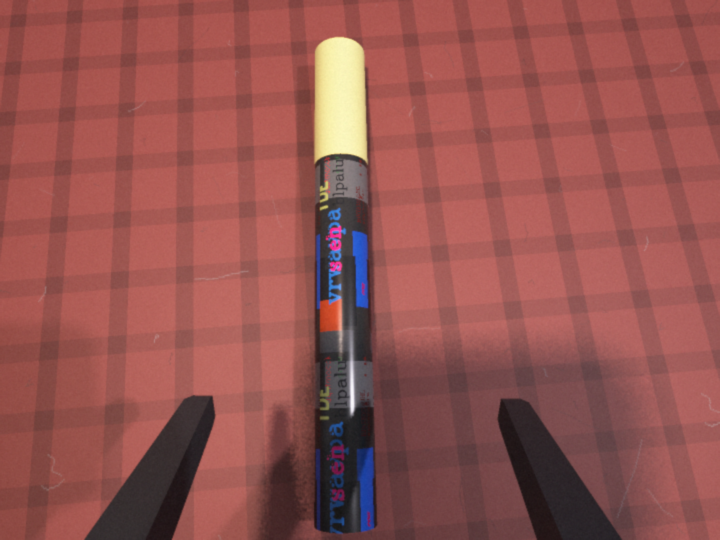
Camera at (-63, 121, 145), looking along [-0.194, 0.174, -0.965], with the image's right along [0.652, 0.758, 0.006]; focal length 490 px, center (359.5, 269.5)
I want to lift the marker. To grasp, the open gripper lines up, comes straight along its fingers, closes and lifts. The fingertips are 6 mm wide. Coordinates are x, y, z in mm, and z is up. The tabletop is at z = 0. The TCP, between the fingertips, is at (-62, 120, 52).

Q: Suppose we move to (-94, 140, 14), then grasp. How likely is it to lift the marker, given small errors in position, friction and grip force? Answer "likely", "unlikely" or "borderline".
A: borderline

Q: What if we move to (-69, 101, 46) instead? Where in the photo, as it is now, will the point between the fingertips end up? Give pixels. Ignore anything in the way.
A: (258, 447)

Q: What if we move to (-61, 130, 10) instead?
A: (389, 384)
